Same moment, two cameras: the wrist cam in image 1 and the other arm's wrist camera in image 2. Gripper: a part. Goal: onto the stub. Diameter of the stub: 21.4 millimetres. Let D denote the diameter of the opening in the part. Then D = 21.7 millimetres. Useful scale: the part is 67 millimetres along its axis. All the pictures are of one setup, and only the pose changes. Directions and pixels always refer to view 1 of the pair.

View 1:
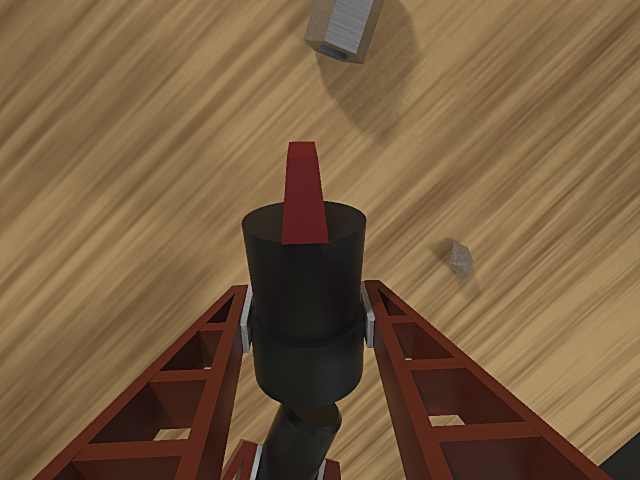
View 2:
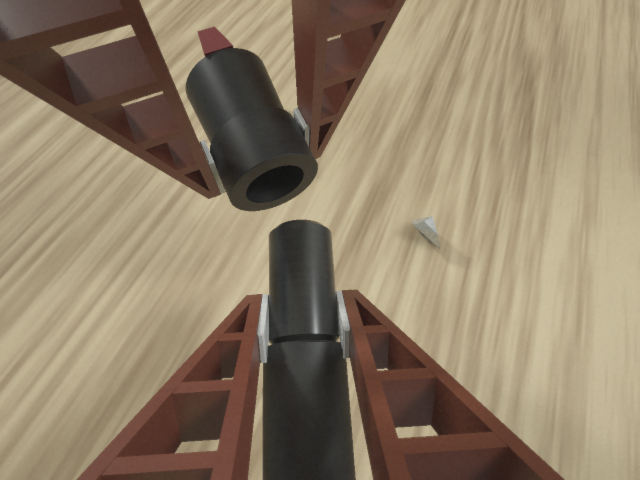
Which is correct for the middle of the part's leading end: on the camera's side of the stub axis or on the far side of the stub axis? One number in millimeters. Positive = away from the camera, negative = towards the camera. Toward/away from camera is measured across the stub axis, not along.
-5.6
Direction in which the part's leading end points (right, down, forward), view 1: [0.02, 0.92, 0.39]

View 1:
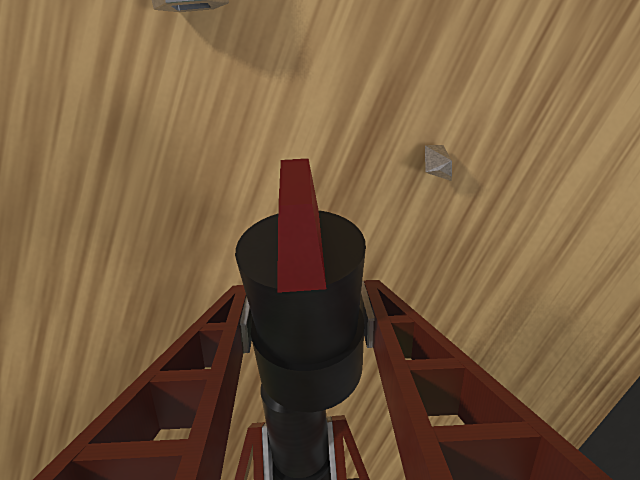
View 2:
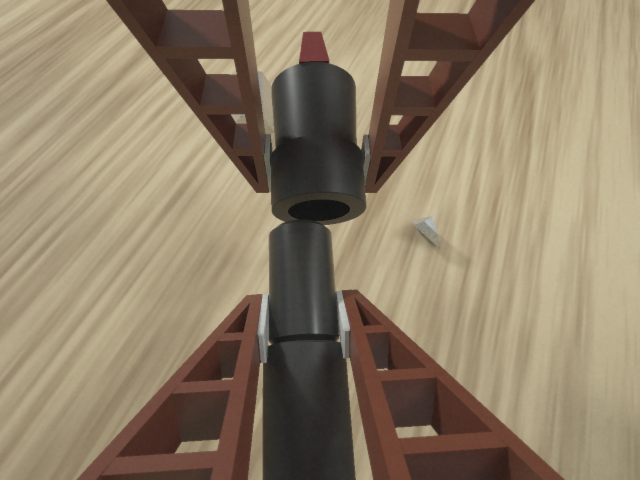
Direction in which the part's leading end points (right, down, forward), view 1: [0.04, 0.80, 0.60]

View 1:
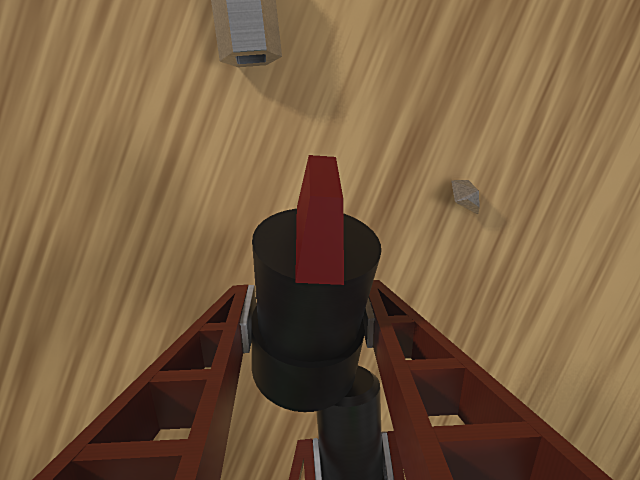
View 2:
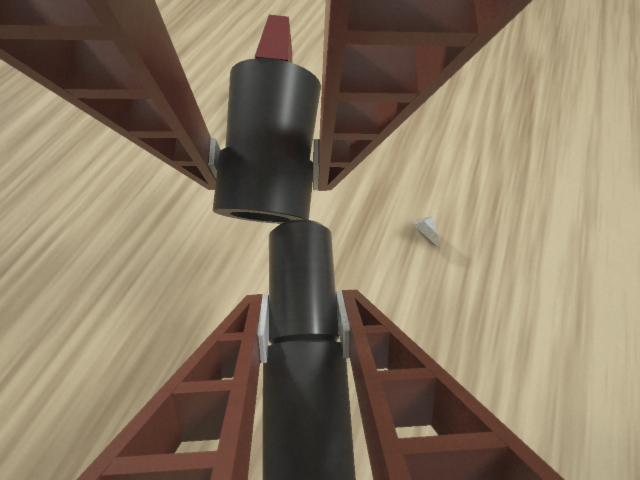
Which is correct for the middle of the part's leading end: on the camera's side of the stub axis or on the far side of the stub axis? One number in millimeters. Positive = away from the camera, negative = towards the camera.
+0.6
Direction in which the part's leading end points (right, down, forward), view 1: [-0.09, 0.82, 0.57]
